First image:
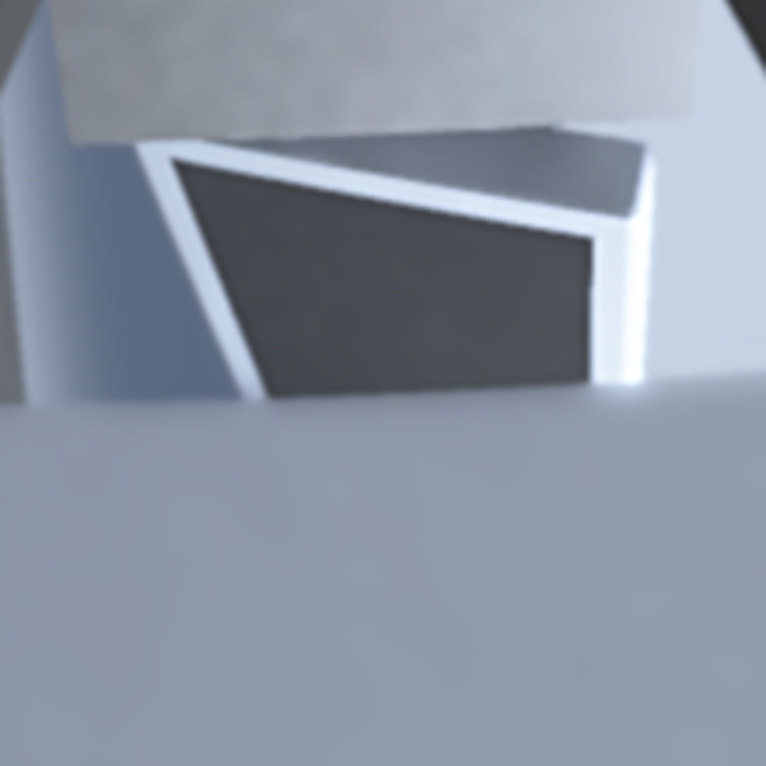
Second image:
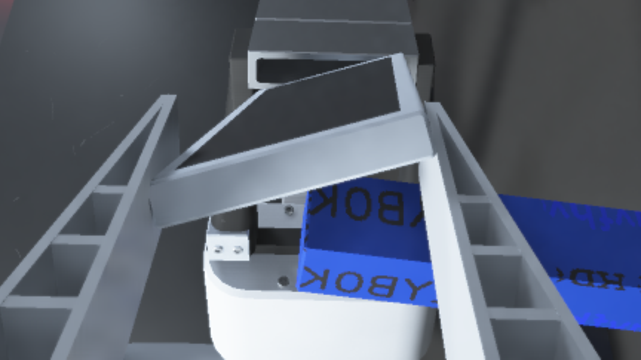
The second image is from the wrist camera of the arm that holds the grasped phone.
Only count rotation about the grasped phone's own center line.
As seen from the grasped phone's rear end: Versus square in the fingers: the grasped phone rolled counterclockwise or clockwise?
Counterclockwise
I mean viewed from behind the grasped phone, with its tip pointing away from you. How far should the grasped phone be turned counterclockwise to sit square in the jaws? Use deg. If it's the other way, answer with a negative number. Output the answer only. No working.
-17
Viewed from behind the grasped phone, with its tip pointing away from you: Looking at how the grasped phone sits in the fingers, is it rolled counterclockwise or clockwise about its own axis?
Counterclockwise
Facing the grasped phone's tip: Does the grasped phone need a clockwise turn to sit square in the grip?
No
